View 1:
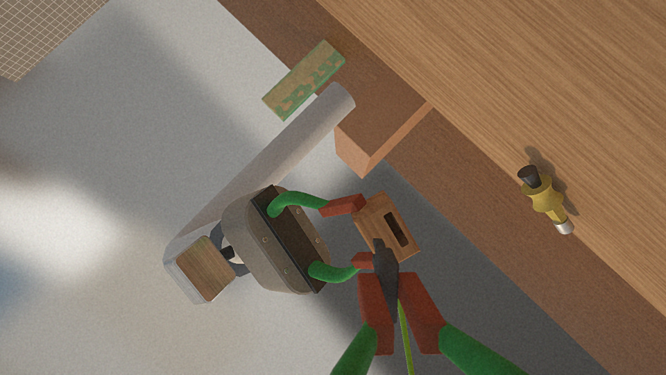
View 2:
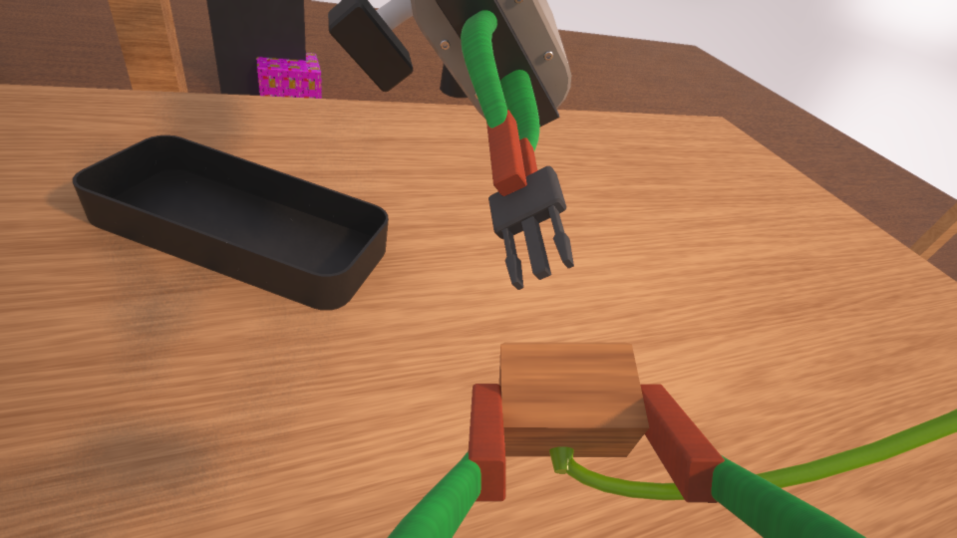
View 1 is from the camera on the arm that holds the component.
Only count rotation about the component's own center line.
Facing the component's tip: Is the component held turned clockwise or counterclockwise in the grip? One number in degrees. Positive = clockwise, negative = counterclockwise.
-1

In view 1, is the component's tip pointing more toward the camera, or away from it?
away

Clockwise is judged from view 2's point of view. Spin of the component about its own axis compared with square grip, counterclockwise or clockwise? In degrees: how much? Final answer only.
counterclockwise, 1 deg
